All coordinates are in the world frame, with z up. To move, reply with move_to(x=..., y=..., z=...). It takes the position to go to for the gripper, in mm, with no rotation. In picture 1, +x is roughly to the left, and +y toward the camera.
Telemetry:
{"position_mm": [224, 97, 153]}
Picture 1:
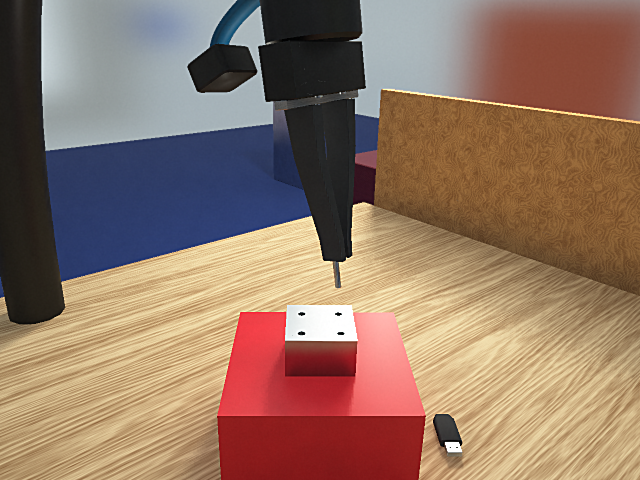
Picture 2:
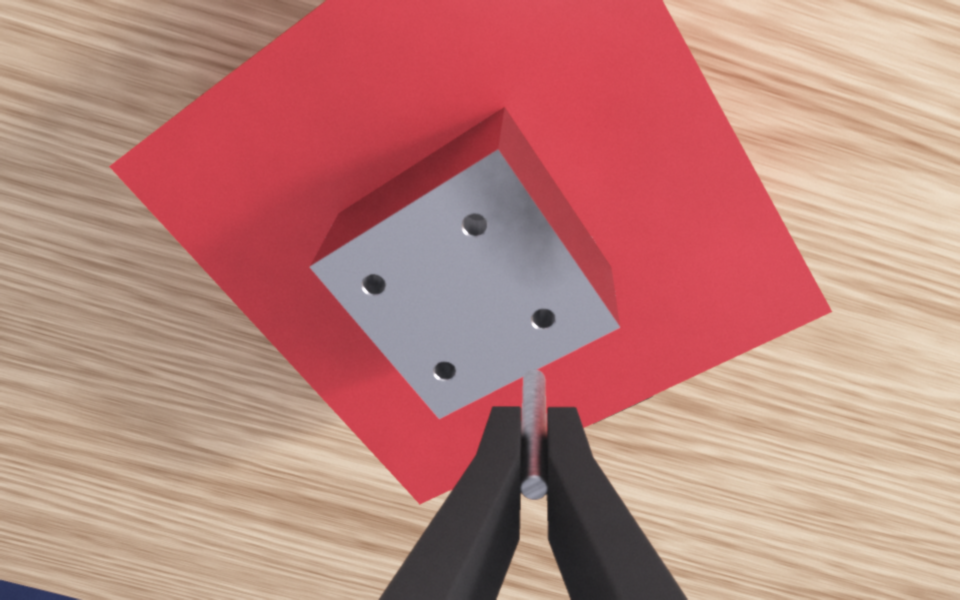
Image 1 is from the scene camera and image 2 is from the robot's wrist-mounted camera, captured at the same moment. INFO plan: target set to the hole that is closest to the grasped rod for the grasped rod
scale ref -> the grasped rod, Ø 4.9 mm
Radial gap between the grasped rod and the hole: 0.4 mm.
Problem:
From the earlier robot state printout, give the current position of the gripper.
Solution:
[224, 97, 153]
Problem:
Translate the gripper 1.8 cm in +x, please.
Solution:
move_to(x=242, y=97, z=153)
